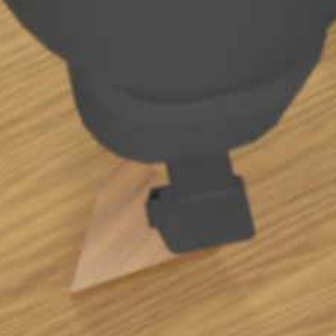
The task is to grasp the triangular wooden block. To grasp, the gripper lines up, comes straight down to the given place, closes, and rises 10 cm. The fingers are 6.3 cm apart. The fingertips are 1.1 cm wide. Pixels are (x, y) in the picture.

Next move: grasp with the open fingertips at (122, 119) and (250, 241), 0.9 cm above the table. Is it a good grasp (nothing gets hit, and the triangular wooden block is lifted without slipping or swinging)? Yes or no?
No
